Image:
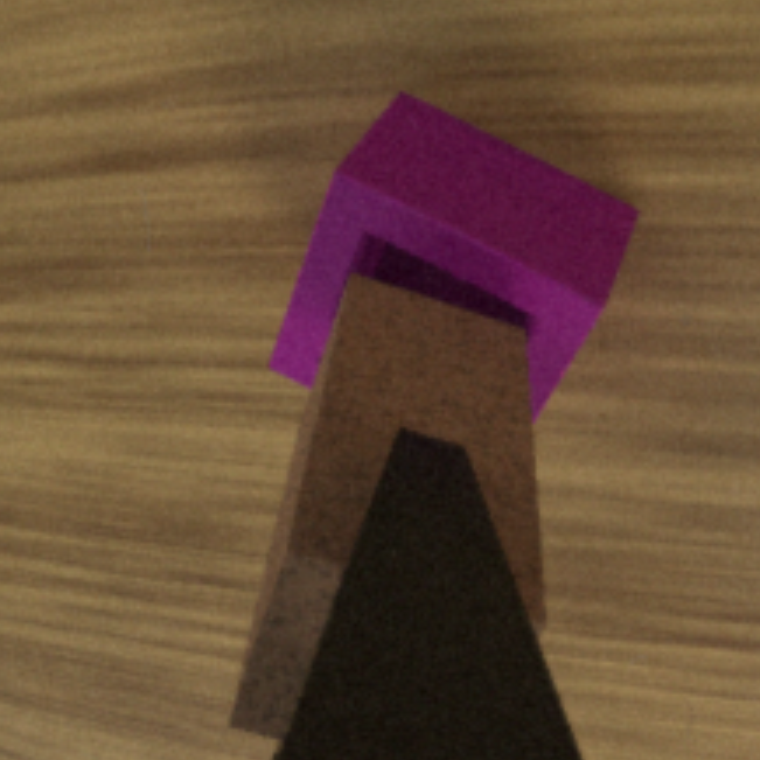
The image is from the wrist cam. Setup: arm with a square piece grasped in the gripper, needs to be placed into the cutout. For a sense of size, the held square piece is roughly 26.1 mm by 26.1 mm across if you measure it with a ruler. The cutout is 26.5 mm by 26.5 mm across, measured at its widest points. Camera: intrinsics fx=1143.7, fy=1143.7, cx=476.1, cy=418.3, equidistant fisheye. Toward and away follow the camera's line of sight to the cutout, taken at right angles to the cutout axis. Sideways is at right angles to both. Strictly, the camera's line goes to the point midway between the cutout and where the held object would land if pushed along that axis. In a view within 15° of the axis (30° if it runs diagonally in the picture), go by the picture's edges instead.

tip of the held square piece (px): (409, 377)
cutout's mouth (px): (421, 340)
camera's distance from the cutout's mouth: 17.2 cm
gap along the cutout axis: 0.74 cm
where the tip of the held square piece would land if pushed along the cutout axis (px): (426, 346)

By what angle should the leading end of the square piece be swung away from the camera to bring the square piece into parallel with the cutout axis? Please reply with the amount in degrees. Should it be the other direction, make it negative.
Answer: -17

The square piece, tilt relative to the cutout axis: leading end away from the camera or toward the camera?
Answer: away

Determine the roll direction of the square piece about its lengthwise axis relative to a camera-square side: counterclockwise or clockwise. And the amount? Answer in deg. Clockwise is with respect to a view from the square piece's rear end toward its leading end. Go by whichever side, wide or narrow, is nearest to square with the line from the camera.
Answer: clockwise, 13 degrees

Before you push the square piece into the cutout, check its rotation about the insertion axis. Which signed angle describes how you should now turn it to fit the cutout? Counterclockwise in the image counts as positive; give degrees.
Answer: -3°

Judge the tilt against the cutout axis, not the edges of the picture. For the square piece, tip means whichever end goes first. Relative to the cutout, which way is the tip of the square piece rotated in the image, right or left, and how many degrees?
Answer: Left, 11 degrees
